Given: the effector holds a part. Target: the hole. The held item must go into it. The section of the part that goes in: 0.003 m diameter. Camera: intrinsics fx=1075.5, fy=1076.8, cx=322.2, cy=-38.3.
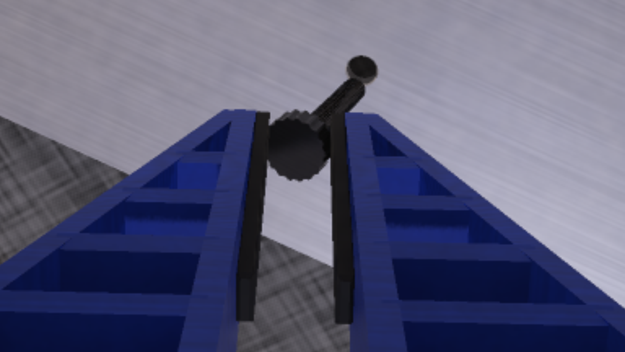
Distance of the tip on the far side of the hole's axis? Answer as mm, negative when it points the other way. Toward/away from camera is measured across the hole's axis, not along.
-1
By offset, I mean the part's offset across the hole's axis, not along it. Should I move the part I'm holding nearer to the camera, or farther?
I should move it farther.
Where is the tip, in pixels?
[354, 88]
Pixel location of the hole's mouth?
[361, 70]
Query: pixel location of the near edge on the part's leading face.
[358, 78]
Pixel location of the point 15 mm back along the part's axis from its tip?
[308, 134]
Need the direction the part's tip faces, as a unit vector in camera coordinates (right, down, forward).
[0.36, -0.23, 0.90]
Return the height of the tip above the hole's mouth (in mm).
8 mm
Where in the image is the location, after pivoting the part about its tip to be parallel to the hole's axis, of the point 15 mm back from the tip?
[336, 140]
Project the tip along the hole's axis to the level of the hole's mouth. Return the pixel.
[362, 66]
